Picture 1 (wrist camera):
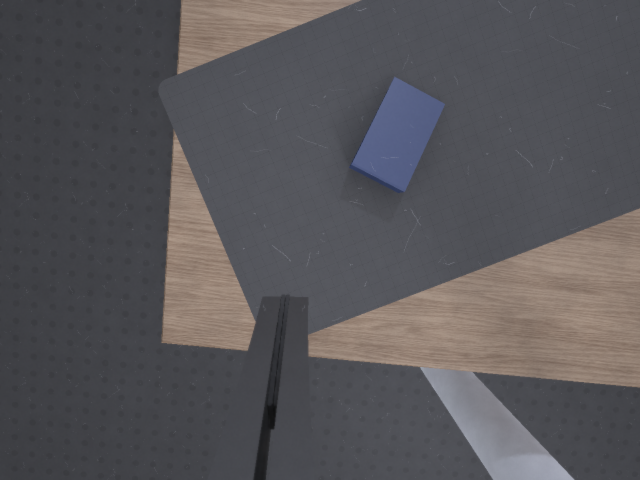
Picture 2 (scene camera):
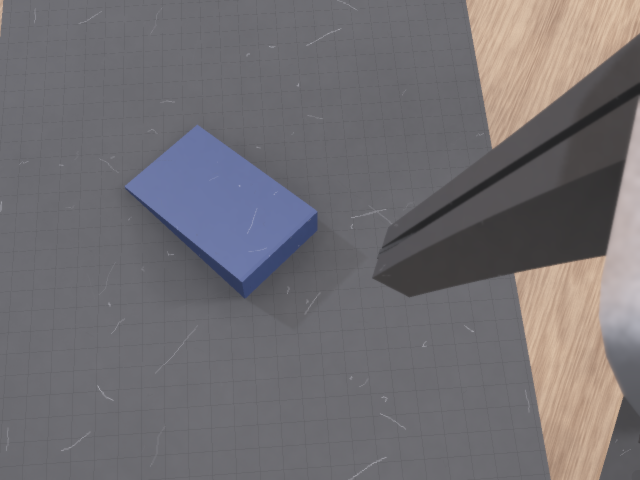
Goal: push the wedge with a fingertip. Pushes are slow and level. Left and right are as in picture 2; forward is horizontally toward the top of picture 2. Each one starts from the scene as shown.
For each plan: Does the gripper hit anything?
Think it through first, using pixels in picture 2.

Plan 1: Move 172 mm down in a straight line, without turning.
Path of the gripper's tip: (395, 263) to (364, 412)
Height above the table: 191 mm to 19 mm
Nothing is in the way.
Answer: No

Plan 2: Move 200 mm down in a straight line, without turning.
Path of the gripper's tip: (395, 263) to (361, 427)
Height above the table: 191 mm to -9 mm
After 189 mm, a finger hits the table at (372, 427).
Answer: Yes

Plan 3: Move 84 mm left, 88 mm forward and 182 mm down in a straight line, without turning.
Path of the gripper's tip: (395, 263) to (193, 246)
Height above the table: 191 mm to 9 mm
After 207 mm, a finger hits the wedge at (209, 253).
Answer: Yes
